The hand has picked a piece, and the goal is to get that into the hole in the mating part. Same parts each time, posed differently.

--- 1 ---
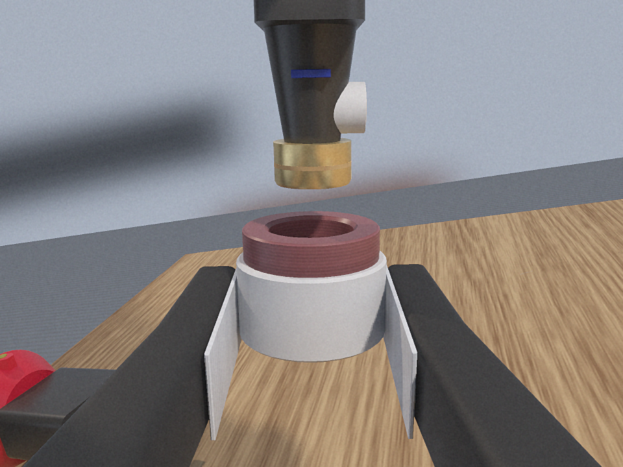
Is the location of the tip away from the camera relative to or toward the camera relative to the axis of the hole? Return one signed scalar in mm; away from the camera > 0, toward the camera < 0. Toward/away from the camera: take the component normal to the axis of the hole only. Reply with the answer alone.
-0.5
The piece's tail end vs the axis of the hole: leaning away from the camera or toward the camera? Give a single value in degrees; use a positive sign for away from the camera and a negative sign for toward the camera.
0
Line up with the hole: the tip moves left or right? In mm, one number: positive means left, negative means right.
0.5

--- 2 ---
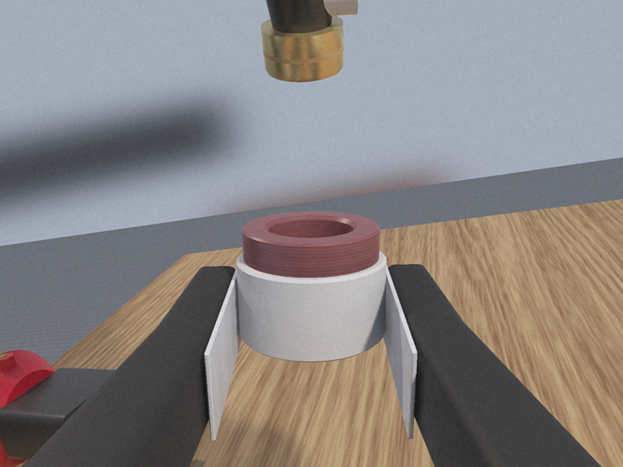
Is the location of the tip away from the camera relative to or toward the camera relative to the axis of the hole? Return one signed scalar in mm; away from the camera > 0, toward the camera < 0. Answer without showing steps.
1.8
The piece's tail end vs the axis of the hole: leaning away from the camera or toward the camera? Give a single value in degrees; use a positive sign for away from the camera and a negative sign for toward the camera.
-22
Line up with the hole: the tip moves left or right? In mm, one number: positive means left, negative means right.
-0.8

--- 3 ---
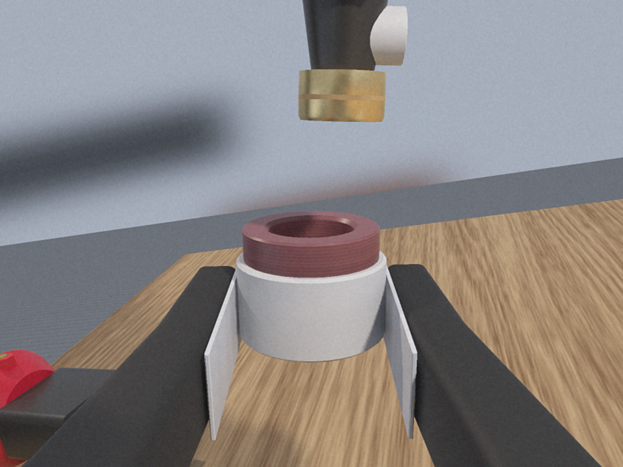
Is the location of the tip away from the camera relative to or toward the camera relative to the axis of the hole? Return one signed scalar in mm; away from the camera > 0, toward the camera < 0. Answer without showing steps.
-10.2
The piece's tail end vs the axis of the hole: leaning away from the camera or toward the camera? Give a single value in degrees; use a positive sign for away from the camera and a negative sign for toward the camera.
2
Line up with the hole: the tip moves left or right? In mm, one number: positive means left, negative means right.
6.1

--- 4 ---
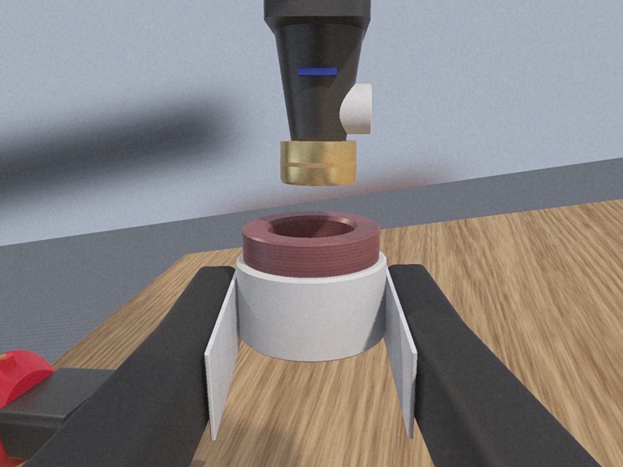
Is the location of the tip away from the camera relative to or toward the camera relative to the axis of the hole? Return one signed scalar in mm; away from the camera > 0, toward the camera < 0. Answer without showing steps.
1.2
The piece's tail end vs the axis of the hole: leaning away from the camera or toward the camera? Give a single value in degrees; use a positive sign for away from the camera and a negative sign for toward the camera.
4
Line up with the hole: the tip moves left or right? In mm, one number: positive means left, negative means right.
1.6

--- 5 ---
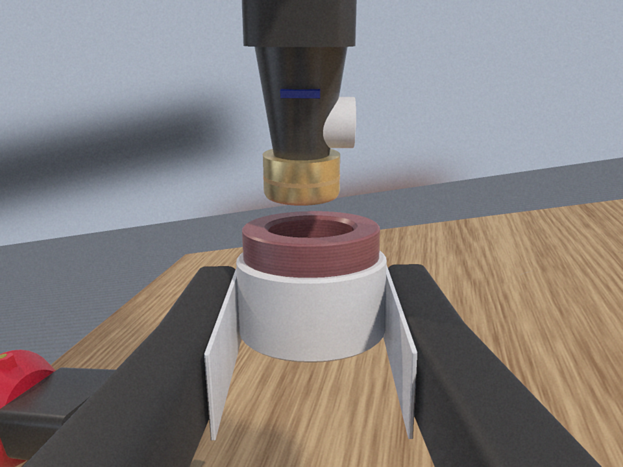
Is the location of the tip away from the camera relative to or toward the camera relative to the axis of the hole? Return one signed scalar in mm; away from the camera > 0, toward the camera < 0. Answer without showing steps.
0.3
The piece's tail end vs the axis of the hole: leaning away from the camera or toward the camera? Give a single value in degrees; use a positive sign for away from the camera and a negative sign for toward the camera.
-6
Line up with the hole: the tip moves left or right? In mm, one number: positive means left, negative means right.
-1.9

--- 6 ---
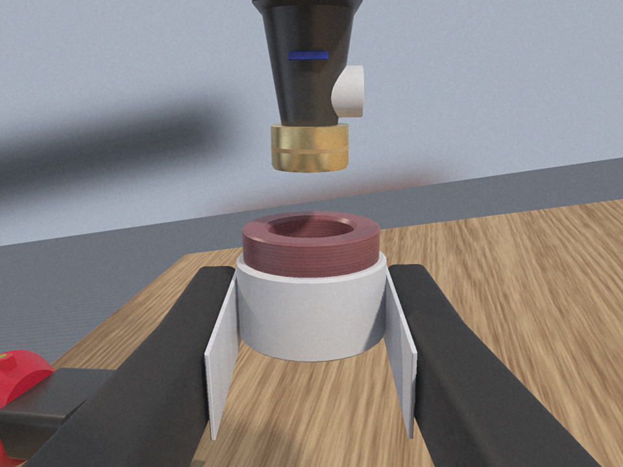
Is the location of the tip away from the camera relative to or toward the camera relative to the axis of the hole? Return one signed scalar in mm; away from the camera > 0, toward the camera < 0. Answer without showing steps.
0.0
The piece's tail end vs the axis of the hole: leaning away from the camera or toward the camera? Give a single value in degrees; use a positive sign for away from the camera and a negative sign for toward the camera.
0
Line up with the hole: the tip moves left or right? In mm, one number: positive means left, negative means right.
0.0

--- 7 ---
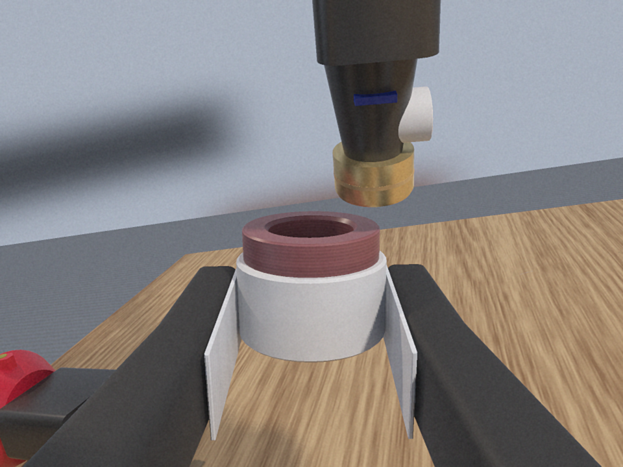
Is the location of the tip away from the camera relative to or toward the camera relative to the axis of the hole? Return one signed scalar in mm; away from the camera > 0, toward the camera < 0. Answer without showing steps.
-2.4
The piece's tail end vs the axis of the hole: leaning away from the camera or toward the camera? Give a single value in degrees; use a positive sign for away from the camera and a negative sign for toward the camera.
-17
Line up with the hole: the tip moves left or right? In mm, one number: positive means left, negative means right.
13.1

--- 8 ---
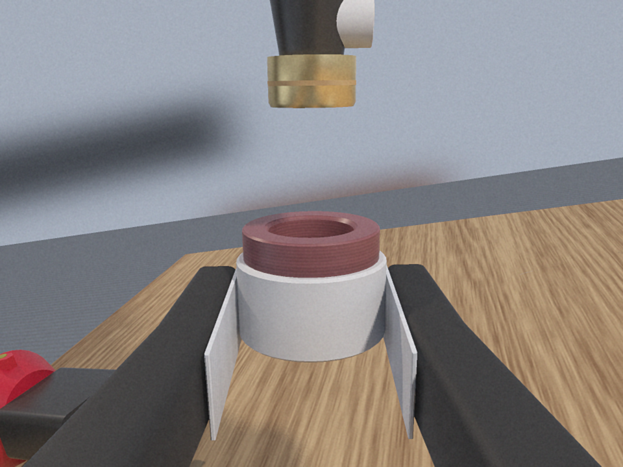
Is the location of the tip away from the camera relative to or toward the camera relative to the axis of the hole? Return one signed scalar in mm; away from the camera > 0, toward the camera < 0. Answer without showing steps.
-11.5
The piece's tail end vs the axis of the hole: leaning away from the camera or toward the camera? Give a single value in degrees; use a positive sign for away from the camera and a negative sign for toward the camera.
0
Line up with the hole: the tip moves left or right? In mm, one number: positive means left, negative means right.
0.5
